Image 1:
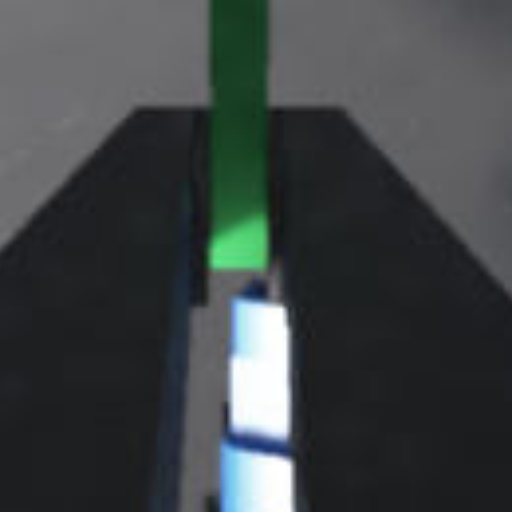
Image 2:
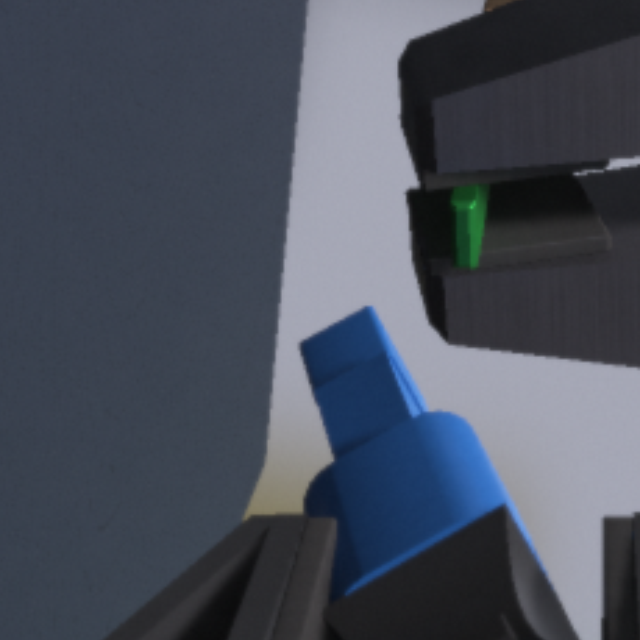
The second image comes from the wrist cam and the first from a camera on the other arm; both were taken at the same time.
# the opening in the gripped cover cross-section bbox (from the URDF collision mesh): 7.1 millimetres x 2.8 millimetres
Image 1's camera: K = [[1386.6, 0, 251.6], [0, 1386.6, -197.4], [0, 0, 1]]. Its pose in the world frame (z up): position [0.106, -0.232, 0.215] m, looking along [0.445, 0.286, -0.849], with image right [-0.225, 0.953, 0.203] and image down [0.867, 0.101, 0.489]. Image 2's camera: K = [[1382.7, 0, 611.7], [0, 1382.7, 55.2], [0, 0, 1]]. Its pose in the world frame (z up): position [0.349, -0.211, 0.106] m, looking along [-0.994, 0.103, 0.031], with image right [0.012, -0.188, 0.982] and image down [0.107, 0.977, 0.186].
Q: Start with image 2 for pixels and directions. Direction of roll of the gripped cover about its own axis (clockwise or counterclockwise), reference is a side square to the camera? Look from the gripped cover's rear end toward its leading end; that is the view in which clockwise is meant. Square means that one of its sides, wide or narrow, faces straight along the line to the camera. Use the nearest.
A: counterclockwise

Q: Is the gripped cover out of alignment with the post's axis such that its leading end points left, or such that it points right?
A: left

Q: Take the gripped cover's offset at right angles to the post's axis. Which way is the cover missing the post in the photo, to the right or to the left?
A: It's missing it to the left.

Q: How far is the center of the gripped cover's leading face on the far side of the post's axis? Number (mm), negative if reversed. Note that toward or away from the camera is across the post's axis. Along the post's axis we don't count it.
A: 7

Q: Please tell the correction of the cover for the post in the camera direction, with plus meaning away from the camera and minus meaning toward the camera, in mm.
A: -7 mm

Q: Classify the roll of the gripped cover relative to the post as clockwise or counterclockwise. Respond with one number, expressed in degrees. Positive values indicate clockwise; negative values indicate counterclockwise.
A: -22

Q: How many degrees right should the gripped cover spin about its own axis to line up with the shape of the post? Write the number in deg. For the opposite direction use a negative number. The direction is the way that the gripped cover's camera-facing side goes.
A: 22

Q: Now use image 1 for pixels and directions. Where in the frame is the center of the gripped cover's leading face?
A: [281, 293]

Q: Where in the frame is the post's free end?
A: [238, 264]

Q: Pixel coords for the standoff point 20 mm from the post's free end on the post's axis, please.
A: [238, 380]

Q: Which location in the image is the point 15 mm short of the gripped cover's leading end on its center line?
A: [281, 401]

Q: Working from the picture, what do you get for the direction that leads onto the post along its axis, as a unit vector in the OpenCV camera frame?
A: [0.01, -0.89, -0.45]

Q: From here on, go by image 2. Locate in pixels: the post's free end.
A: [463, 237]

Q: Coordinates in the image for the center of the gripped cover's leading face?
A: [362, 372]

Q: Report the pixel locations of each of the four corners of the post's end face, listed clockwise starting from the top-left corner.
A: [451, 206], [472, 206], [474, 269], [453, 269]

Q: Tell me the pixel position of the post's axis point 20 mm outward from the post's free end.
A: [441, 358]

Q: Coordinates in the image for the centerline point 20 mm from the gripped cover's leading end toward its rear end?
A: [416, 521]

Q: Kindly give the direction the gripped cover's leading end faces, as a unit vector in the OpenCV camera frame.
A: [-0.35, -0.30, 0.89]

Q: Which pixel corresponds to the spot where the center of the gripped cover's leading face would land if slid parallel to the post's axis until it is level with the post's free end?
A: [383, 296]

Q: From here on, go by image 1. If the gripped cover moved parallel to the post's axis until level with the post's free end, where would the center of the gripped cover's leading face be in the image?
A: [283, 220]

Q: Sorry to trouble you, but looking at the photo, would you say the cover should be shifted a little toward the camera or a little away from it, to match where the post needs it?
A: toward

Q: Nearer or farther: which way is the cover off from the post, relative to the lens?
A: Farther
